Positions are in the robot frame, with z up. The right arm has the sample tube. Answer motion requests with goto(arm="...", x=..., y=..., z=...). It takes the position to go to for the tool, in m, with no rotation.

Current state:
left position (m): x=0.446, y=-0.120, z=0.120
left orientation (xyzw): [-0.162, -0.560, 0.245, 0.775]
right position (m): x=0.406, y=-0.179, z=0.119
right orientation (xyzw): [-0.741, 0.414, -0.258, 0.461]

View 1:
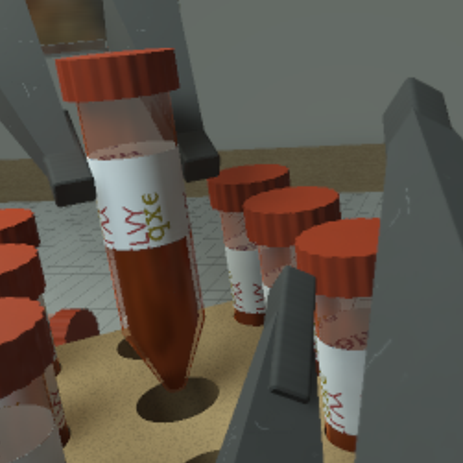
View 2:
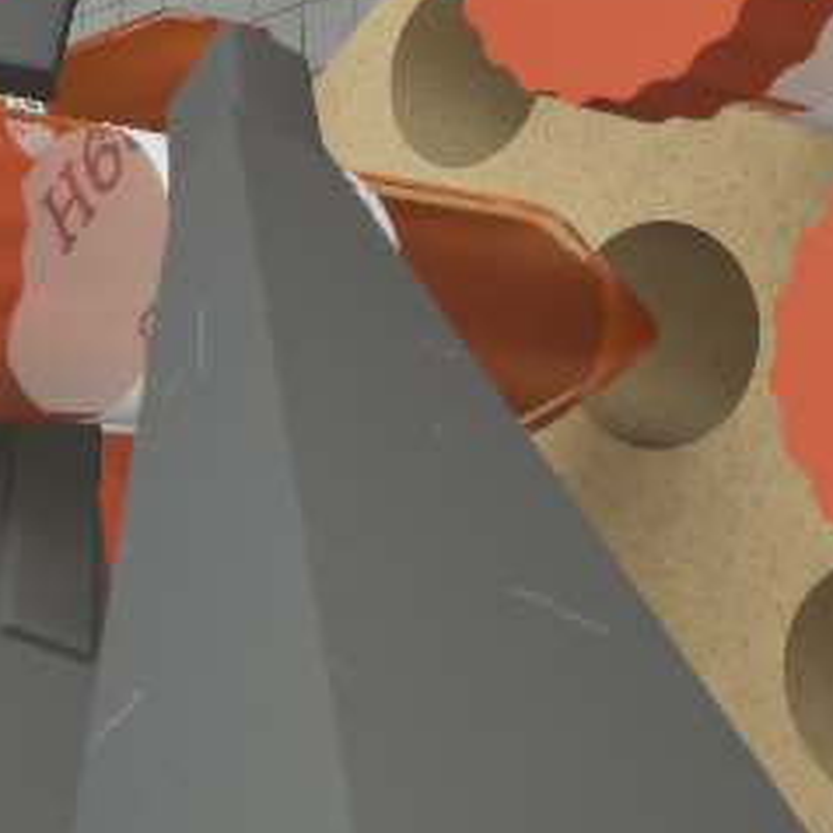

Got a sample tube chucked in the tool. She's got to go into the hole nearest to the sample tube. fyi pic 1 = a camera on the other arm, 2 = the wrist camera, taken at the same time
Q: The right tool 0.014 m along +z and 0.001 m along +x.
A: goto(arm="right", x=0.407, y=-0.179, z=0.133)

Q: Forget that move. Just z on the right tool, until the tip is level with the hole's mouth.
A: goto(arm="right", x=0.406, y=-0.179, z=0.115)
